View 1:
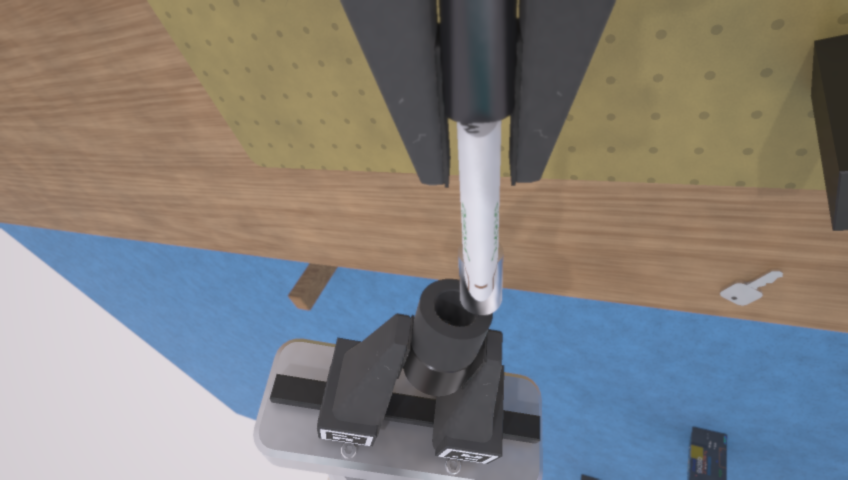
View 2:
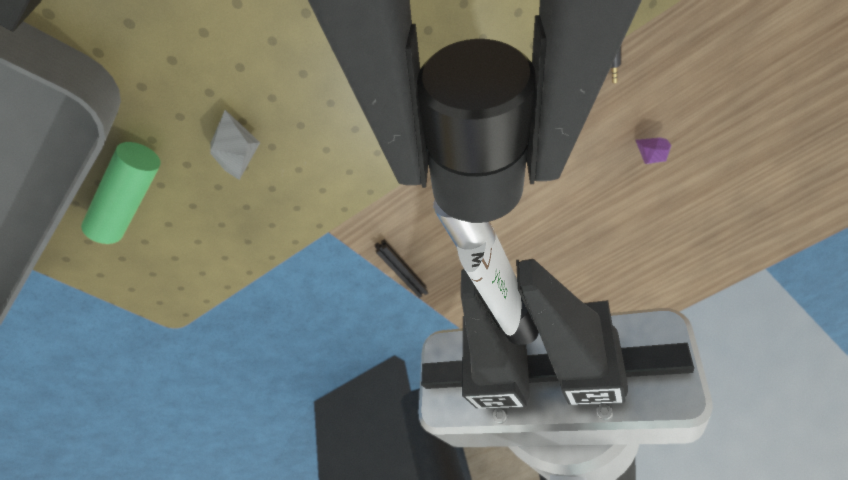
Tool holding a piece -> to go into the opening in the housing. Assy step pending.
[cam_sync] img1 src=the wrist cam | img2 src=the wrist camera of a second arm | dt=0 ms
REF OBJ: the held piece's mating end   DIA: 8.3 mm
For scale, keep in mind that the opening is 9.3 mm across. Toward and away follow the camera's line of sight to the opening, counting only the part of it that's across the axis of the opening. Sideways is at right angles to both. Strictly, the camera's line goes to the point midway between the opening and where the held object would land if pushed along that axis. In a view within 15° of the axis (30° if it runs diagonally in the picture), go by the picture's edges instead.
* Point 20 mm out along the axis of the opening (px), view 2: (478, 245)
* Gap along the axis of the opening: 4 mm
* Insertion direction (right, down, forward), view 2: [-0.10, -0.53, -0.84]
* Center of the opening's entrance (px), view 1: (456, 307)
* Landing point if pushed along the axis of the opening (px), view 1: (476, 310)
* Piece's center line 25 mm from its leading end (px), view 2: (489, 265)
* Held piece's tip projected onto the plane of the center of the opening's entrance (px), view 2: (452, 186)
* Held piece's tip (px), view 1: (481, 299)
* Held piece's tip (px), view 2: (454, 199)
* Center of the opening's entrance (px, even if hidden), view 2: (477, 185)

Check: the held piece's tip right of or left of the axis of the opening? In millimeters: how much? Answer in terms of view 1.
Right, 4 mm

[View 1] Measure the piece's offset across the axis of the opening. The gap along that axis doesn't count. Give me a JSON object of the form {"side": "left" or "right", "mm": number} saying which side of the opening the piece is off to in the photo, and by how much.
{"side": "right", "mm": 4}
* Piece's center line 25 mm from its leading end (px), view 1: (480, 205)
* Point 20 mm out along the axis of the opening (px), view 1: (481, 239)

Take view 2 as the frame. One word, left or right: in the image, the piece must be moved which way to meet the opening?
right

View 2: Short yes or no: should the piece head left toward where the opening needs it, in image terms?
No
